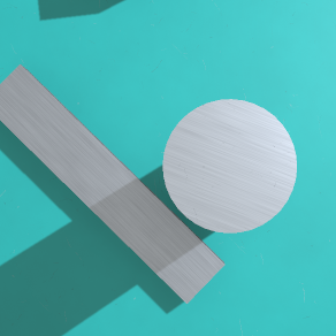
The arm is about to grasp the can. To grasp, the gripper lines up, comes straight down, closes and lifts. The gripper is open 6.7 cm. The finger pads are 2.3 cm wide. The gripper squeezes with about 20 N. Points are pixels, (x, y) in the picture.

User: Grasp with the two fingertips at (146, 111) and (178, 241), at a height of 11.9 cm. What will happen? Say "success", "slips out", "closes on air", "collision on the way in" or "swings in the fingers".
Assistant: slips out
